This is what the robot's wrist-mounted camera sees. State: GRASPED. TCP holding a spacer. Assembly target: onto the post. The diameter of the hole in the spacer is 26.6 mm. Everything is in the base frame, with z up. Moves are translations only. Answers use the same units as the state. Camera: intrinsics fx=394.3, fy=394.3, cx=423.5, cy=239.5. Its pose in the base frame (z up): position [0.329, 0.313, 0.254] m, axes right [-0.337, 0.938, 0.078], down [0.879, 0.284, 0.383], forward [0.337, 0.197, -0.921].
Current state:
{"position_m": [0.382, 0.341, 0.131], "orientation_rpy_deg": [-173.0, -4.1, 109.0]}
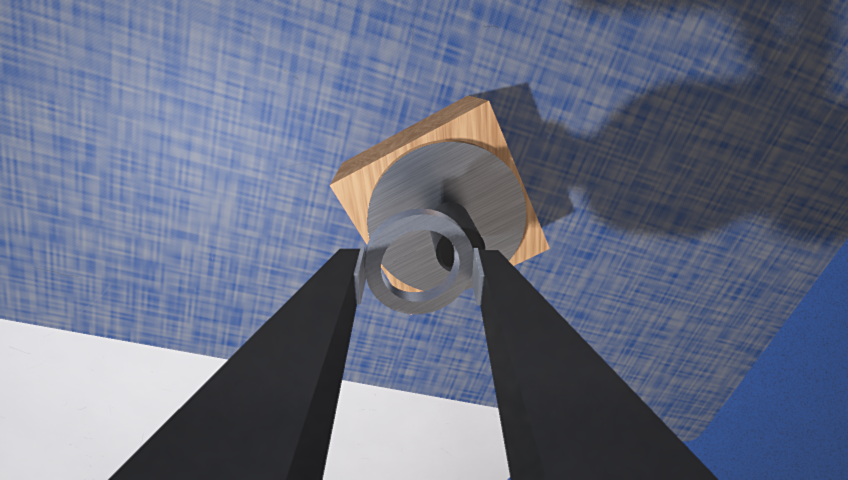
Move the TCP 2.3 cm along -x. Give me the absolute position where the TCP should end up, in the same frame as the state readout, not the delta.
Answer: [0.359, 0.341, 0.131]
